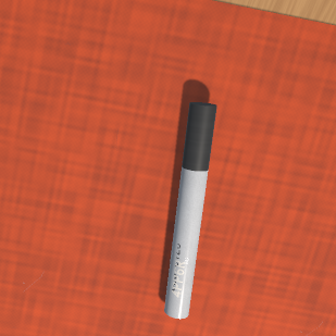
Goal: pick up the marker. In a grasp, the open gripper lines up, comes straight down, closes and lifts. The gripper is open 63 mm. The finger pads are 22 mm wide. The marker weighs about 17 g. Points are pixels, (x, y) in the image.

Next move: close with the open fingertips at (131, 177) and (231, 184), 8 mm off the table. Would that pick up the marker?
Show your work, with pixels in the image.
Way in: clear.
The fingers overlap it by 9 mm from their tips.
Width at the pads: 17 mm
Once gripped, the pads press on it head-on.
Weight: about 17 g
Center of mass: (189, 212), 23 mm horizontally from the middle of where it's gripped
The pads can hold that.
Answer: Yes.
